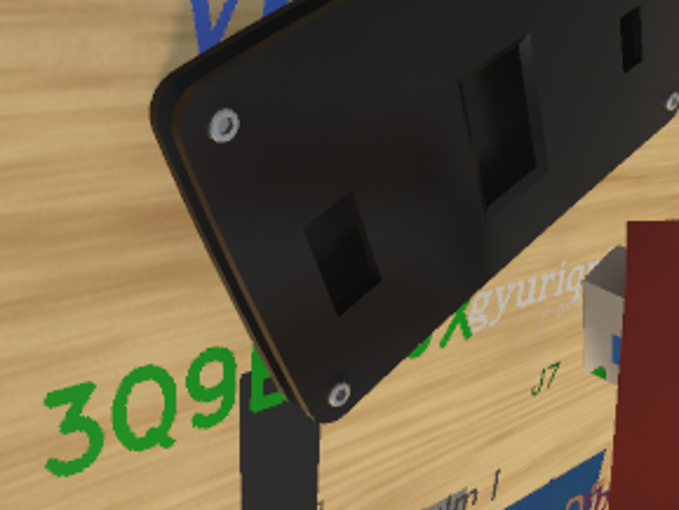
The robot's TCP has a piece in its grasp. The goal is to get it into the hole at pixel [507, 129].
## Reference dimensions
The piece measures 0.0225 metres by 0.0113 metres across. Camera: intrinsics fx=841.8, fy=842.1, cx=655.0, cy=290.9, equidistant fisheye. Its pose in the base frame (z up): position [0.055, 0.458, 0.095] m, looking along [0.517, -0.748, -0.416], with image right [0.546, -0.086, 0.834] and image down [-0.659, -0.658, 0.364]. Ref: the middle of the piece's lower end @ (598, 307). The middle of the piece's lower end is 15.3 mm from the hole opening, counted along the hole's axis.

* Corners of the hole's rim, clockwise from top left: (467, 84), (523, 46), (541, 168), (491, 209)
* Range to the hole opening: 14.0 cm
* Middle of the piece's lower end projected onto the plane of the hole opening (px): (533, 277)
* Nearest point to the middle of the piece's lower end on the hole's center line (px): (580, 155)
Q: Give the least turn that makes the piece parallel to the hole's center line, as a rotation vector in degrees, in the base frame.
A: [-3, -2, 0]
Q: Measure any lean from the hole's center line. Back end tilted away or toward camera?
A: away
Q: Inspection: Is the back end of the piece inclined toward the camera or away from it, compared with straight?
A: The back end is inclined 4° away from the camera.
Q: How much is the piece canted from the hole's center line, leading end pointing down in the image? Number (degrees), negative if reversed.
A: 0
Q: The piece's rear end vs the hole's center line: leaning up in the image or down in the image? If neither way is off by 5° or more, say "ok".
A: ok
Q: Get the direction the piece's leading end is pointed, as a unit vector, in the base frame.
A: [-0.04, 0.05, -1.00]
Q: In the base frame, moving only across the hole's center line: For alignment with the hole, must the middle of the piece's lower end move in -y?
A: No
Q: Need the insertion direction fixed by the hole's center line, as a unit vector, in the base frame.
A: [0.00, 0.00, -1.00]
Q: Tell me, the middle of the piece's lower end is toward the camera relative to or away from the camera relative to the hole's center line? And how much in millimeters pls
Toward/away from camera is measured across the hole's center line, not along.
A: Away, 25.3 mm
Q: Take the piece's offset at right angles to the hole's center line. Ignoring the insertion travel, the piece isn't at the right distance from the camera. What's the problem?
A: It's too far from the camera.
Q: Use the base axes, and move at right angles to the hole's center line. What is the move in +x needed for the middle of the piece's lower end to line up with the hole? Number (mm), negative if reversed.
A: 2.9
